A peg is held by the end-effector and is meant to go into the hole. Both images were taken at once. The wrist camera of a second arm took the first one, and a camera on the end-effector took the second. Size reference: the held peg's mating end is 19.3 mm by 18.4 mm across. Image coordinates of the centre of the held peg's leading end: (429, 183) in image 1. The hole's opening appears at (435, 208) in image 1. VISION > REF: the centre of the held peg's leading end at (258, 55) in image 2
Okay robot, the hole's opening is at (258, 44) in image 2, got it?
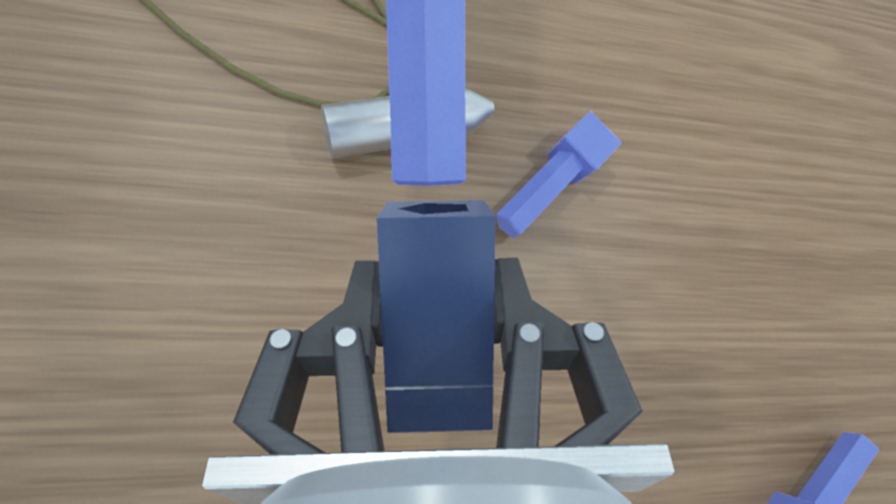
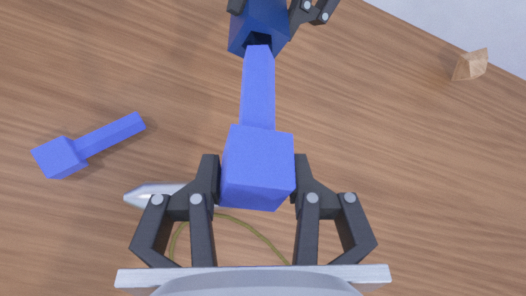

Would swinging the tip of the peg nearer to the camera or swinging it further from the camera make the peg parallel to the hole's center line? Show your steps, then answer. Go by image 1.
If it were straight, the peg would be seen about 84° from end-on
It's seen about 87° from end-on
Its back end leans 87 - 84 = 3° further from the camera, so its tip points nearer to the camera
Answer: further

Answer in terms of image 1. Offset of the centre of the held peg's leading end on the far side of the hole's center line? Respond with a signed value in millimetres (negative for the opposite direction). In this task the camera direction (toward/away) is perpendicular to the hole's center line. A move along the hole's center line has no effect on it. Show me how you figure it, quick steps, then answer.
Image 1: tip at (429, 183), hole at (435, 208)
Image 2: tip at (258, 55), hole at (258, 44)
Let g be the gap along the axis, d the offset away from image 1's camera, and s the offset to the right in image 1
s ≈ -1.6 mm
In image 1 it looks 6.5 mm out along the axis: 0.99 g + 0.15 d = 6.5
In image 2 it looks 6.0 mm out along the axis: 0.58 g + 0.7 d - 0.41 s = 6.0
Solving: g = 6.2 mm, d = 2.5 mm
Answer: 2.5

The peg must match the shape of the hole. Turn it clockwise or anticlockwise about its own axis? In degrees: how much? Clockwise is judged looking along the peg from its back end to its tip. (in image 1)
17 deg clockwise
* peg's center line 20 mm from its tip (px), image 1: (428, 106)
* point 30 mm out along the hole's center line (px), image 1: (433, 90)
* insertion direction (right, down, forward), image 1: [0.01, 0.97, 0.24]
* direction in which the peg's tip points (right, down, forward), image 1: [0.01, 0.98, 0.20]
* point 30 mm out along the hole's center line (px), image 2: (258, 78)
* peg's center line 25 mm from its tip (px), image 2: (257, 85)
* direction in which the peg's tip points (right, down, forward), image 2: [0.02, -0.85, 0.53]
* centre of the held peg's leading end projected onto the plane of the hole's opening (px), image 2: (258, 48)
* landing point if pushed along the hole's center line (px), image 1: (429, 206)

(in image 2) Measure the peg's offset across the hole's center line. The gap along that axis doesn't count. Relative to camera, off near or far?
Far
